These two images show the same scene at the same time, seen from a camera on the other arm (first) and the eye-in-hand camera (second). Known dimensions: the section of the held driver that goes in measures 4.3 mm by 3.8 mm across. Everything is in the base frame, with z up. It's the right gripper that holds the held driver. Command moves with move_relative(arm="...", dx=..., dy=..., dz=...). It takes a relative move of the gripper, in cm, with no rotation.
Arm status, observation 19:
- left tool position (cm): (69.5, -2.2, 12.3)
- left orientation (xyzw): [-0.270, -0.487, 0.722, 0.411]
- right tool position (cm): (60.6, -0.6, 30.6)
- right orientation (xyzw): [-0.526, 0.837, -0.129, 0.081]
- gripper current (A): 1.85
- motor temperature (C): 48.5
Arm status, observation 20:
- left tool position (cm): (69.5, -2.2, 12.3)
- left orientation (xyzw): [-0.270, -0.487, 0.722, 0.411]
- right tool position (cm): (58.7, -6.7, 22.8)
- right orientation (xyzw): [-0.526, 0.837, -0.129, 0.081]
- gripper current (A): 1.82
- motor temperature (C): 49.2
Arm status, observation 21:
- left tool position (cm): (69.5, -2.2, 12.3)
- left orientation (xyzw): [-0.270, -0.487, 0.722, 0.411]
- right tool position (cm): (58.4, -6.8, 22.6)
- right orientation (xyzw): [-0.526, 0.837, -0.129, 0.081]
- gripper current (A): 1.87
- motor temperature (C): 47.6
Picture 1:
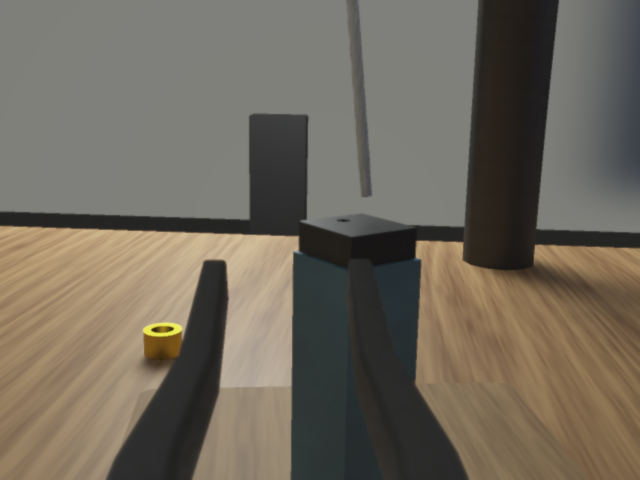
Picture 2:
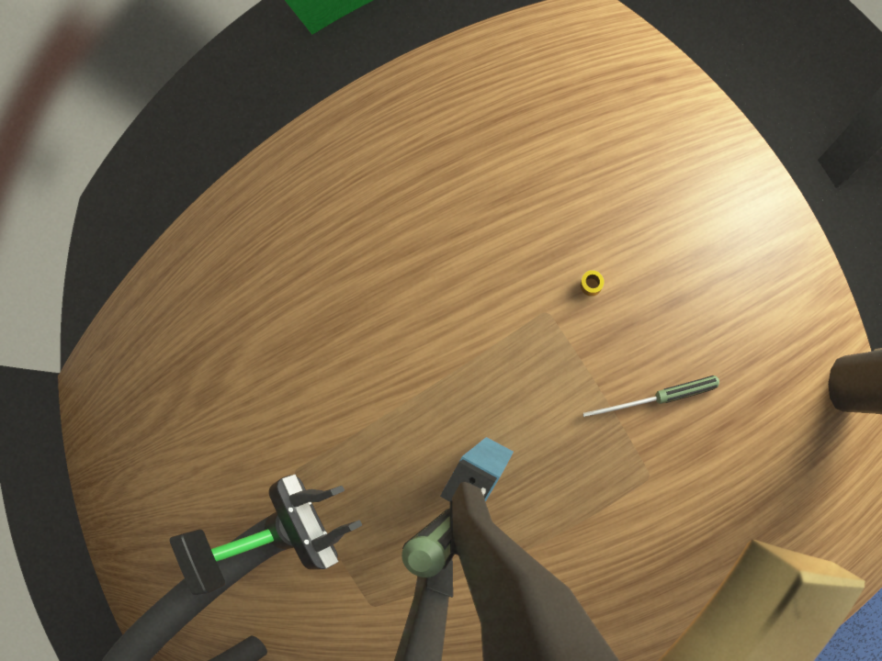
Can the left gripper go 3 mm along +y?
move_relative(arm="left", dx=0.0, dy=0.3, dz=0.0)
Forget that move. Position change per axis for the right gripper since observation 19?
(-2.2, -6.2, -8.0)
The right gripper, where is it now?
(58.4, -6.8, 22.6)
